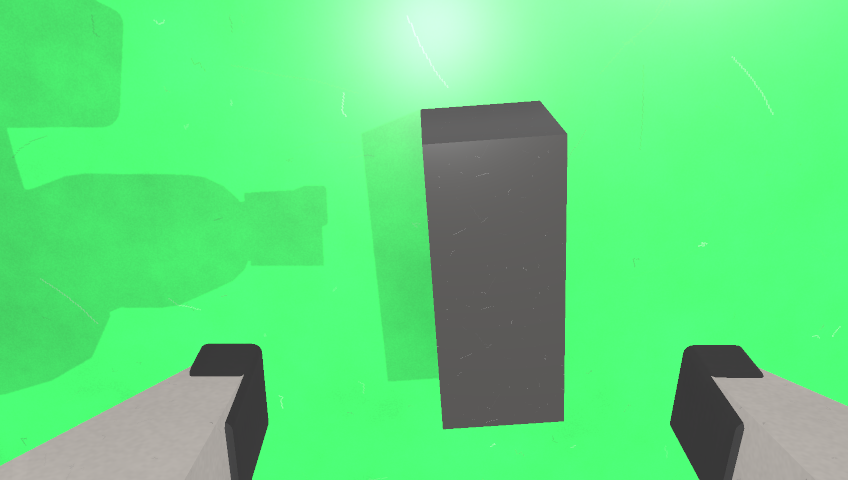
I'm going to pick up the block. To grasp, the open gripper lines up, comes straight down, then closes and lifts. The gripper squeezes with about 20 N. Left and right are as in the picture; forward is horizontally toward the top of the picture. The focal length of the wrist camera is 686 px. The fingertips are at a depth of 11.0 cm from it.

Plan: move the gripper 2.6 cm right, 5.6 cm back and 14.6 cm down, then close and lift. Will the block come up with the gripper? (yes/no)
yes

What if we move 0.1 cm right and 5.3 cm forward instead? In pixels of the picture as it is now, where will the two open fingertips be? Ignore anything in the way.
[239, 43] and [744, 49]

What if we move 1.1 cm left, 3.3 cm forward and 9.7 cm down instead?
[282, 73] and [525, 75]

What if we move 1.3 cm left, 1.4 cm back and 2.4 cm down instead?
[232, 376] and [561, 377]

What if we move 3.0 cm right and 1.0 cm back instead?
[452, 433] and [844, 433]
